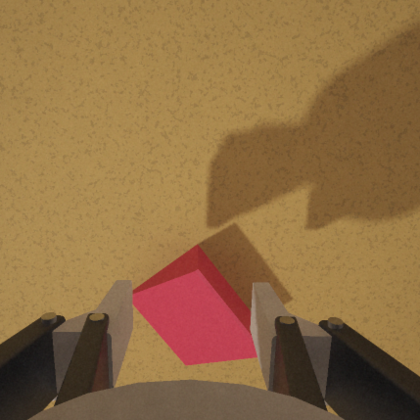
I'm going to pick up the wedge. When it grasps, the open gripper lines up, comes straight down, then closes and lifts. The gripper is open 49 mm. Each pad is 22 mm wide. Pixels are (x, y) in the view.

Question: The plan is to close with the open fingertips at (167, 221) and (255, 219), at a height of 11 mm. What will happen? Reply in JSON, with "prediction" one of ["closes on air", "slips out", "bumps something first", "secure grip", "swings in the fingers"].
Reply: {"prediction": "closes on air"}
